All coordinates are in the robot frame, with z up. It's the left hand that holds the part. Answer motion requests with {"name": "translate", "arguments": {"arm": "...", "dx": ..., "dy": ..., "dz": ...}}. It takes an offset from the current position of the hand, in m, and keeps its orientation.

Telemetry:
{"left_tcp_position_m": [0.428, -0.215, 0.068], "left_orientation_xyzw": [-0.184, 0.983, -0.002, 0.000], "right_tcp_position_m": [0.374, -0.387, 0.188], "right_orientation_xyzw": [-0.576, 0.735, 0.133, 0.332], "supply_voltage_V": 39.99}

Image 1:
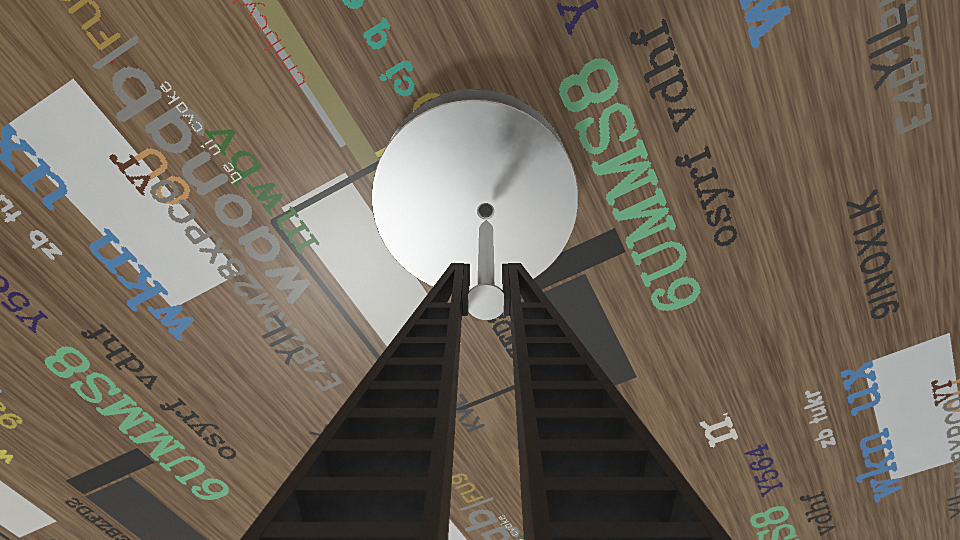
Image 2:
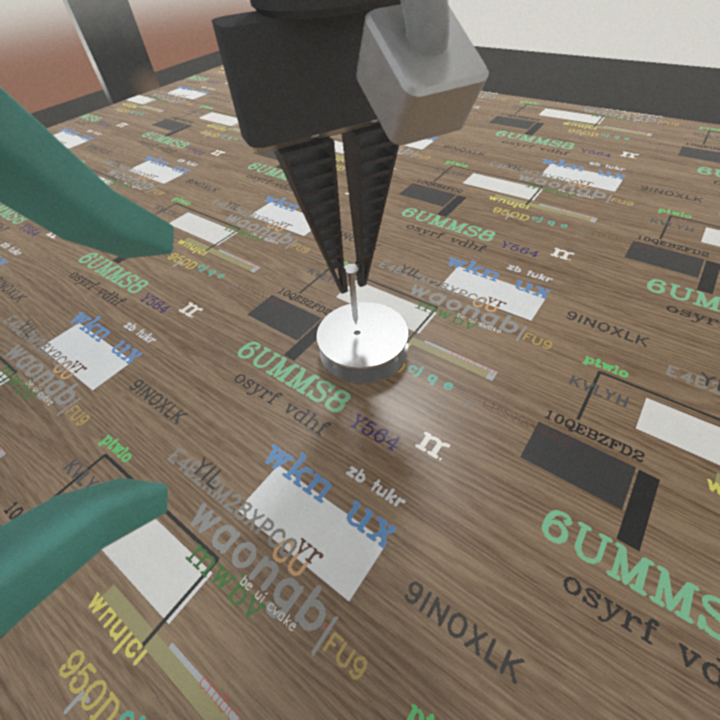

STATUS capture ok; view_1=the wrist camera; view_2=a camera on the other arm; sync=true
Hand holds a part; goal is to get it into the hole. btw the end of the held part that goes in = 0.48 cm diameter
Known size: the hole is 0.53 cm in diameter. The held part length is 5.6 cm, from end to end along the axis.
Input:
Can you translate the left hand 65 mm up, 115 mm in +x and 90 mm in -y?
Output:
{"name": "translate", "arguments": {"arm": "left", "dx": 0.115, "dy": -0.090, "dz": 0.065}}
